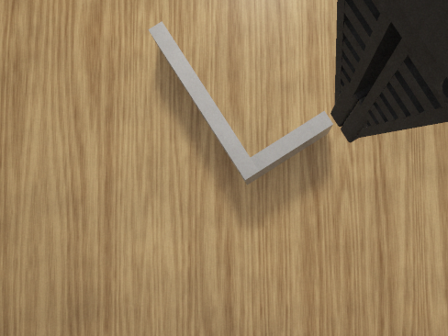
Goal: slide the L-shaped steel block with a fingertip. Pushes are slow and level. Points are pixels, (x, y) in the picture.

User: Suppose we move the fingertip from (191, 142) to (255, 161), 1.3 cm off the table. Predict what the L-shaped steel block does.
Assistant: It slides, and turns counterclockwise by about 10° (seen from above).
